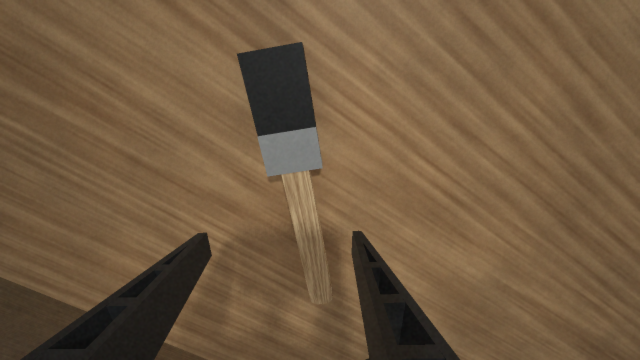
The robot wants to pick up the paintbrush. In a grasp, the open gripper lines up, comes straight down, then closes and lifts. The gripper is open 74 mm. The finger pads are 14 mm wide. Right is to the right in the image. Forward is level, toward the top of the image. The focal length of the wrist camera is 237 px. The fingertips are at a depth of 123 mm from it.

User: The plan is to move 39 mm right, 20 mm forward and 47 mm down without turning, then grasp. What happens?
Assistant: A finger hits the paintbrush on the way in.

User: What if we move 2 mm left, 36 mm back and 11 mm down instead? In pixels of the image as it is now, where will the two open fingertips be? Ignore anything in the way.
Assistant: [223, 281] and [343, 280]

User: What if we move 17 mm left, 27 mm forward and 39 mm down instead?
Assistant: [202, 171] and [319, 170]

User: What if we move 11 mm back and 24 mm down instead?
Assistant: [228, 236] and [346, 234]
